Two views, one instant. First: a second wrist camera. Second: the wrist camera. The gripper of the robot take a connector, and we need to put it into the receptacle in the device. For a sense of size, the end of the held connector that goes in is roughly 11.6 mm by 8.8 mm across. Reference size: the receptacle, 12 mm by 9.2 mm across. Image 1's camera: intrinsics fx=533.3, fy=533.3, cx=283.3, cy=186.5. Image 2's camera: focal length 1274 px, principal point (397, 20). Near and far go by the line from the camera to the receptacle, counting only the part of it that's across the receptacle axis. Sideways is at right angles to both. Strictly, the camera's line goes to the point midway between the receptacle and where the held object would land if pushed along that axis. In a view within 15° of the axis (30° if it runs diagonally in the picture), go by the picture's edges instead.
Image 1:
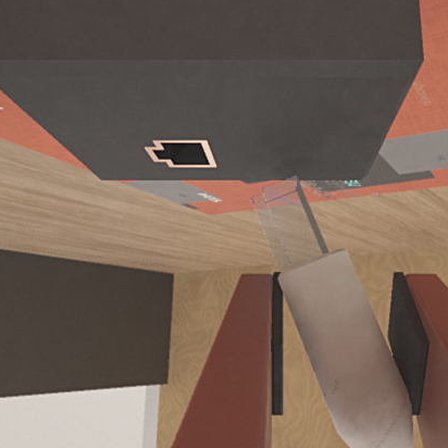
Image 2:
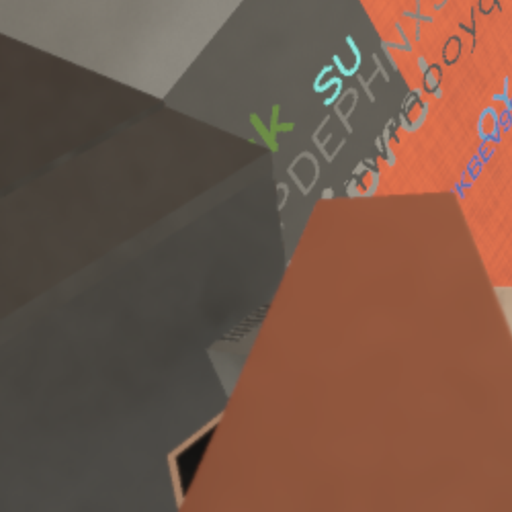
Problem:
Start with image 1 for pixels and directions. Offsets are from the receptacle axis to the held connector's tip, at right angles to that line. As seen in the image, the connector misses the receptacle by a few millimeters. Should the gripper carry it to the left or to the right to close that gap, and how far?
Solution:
To the left, 17.1 mm
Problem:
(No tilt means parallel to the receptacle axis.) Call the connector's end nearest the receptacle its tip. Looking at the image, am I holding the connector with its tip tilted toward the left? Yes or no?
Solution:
Yes
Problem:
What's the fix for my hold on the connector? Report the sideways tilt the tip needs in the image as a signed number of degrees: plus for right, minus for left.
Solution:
21°
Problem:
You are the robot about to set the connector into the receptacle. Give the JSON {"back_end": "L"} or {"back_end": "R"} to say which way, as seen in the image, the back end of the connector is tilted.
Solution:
{"back_end": "R"}
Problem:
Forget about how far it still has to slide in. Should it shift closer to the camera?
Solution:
Yes
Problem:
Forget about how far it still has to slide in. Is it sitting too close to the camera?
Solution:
No
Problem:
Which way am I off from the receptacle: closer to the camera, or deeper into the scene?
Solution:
Deeper into the scene.
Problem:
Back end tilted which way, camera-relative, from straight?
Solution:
Toward the camera.
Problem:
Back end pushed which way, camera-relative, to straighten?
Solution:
Away from the camera.
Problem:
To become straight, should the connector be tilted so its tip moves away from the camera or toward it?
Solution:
It should be tilted so its tip moves toward the camera.
